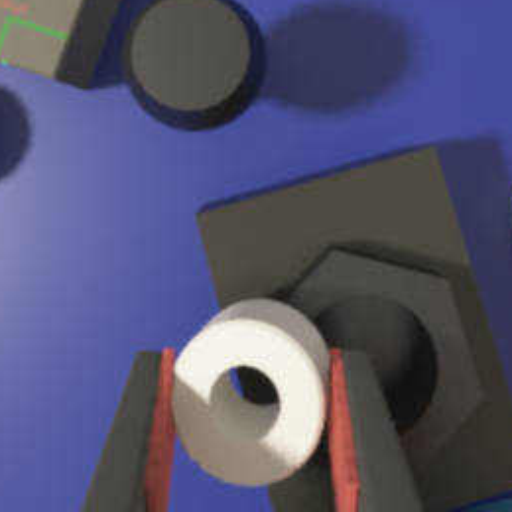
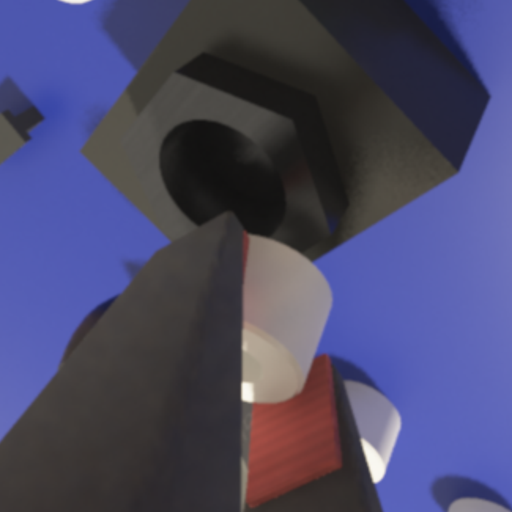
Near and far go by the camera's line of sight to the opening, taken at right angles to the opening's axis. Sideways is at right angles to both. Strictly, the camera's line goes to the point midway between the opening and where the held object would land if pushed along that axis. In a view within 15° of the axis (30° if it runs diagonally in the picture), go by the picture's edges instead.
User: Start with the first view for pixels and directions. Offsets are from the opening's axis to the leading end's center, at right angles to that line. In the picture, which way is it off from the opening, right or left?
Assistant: left
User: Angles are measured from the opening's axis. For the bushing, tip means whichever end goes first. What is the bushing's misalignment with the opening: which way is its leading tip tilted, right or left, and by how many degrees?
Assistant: Right, 10 degrees
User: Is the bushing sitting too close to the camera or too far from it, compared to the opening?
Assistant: Too close
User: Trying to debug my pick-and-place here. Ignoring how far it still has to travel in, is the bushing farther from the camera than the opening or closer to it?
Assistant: Closer
